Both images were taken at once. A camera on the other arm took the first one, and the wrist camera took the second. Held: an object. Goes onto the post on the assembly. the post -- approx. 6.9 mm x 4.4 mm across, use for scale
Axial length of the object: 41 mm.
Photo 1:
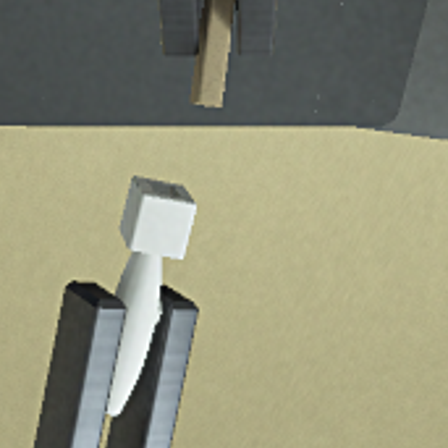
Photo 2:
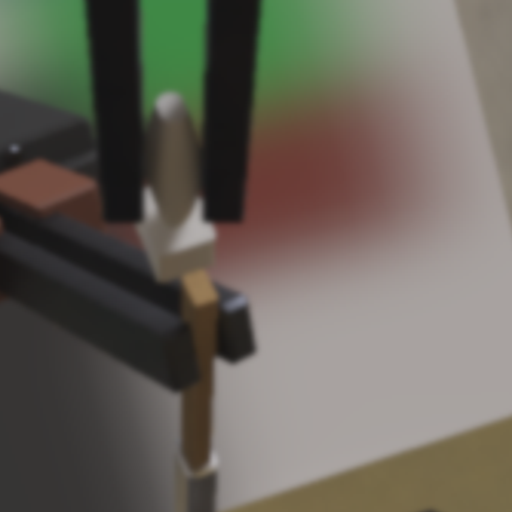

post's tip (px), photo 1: (205, 105)
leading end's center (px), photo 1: (164, 189)
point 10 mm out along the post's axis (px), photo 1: (197, 162)
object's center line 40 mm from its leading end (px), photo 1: (109, 404)
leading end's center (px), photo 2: (174, 243)
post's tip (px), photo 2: (199, 287)
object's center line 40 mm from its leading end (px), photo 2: (171, 110)
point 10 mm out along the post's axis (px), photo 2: (200, 251)
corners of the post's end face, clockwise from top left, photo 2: (180, 276), (204, 268), (219, 298), (195, 305)
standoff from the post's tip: 15 mm
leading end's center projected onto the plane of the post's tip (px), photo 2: (174, 298)
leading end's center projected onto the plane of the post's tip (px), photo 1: (176, 101)
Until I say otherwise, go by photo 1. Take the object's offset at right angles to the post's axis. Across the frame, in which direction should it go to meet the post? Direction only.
right
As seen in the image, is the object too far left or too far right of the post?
Too far left
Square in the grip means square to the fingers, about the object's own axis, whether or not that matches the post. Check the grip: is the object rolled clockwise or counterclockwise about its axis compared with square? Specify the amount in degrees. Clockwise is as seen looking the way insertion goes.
counterclockwise, 20.2°
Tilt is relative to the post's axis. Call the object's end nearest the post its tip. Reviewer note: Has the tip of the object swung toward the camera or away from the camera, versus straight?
The tip has swung 9.1° toward the camera.
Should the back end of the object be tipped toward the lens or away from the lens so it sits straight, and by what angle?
Toward the lens, 9.1°
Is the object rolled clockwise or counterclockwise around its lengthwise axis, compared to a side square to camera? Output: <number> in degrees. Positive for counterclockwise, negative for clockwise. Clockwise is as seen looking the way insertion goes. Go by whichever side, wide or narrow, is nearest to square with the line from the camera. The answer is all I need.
-13.3
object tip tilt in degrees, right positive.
6.4
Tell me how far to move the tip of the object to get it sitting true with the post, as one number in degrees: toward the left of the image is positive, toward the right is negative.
6.4°
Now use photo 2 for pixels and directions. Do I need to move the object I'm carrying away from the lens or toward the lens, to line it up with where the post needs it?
I need to move it away from the lens.
